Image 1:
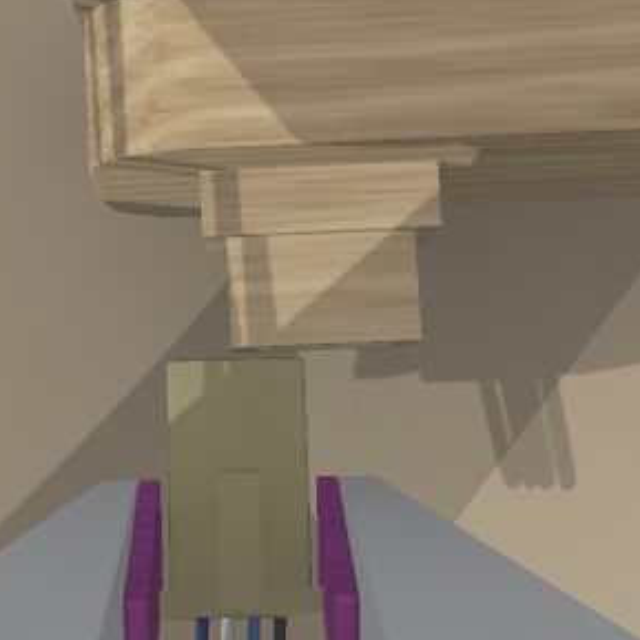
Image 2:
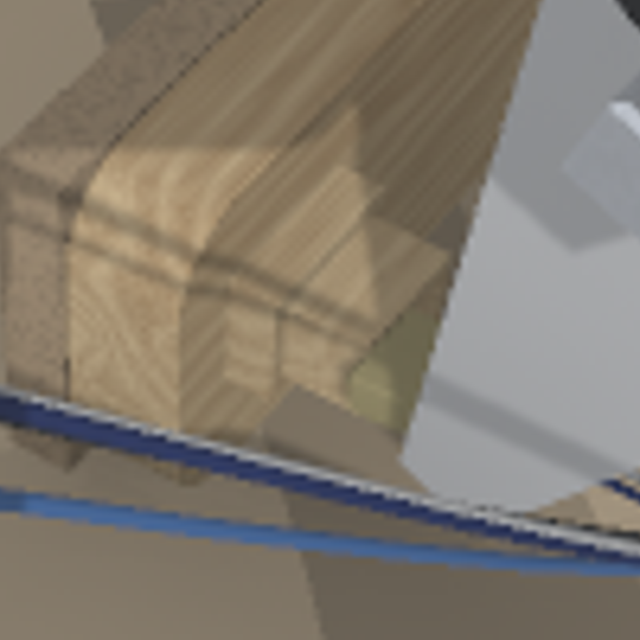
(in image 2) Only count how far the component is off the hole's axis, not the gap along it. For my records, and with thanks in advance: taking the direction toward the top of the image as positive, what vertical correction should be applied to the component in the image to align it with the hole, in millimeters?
+3.1 mm

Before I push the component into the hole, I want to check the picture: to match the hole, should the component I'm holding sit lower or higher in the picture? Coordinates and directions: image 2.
higher

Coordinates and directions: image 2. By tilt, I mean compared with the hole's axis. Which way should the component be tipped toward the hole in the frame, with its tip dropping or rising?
rising

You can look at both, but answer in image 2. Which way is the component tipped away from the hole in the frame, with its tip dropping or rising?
dropping

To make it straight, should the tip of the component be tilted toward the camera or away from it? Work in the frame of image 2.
The tip should be tilted 7° toward the camera.

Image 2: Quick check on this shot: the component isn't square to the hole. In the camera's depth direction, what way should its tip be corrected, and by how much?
Toward the camera, 7°

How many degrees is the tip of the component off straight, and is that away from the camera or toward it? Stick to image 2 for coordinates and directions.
7°, away from the camera

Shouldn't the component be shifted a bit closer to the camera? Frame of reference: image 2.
No

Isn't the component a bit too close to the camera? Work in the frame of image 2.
Yes

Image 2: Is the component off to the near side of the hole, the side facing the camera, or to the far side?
near
